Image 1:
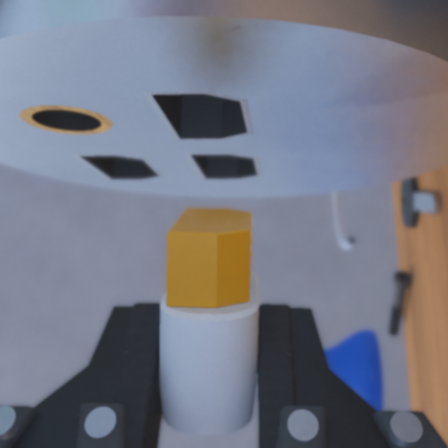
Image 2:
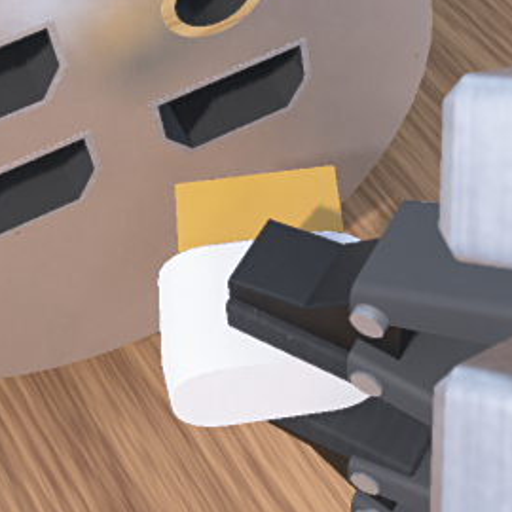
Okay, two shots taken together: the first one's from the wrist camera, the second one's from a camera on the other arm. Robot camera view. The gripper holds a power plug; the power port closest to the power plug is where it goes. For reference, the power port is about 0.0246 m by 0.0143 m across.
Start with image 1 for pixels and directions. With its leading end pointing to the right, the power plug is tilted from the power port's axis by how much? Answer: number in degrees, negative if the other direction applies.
-0.6
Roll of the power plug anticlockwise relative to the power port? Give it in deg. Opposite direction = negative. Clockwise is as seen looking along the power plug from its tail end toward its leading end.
-3.6
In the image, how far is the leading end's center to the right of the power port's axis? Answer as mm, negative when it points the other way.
+2.2
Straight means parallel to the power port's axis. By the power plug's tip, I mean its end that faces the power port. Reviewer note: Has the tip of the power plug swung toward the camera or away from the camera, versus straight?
The tip has swung 19.5° toward the camera.
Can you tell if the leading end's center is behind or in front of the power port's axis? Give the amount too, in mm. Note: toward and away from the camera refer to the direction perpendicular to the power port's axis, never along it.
4.1 mm behind
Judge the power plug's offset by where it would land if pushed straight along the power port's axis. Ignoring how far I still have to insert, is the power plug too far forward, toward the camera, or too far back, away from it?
It's too far back.
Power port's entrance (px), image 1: (205, 118)
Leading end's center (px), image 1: (214, 219)
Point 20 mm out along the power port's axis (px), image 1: (202, 227)
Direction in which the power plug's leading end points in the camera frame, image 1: [0.02, -1.00, -0.08]
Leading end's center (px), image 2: (257, 199)
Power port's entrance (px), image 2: (235, 101)
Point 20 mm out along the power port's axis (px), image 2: (288, 192)
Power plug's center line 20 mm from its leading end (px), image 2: (269, 312)
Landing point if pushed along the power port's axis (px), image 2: (211, 118)
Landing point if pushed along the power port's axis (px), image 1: (217, 126)
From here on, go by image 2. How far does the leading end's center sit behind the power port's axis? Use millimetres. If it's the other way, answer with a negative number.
+0.7
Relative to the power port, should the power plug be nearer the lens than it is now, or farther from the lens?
Nearer
